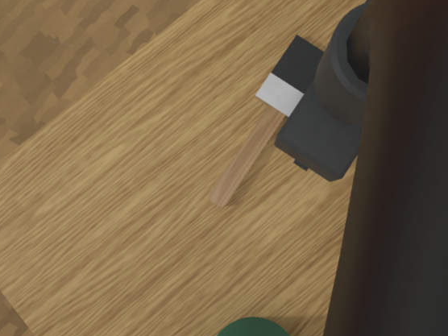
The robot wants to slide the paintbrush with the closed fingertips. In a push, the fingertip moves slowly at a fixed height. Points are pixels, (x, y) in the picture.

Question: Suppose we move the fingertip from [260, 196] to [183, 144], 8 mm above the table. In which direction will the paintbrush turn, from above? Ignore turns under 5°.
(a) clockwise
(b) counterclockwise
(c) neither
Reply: a
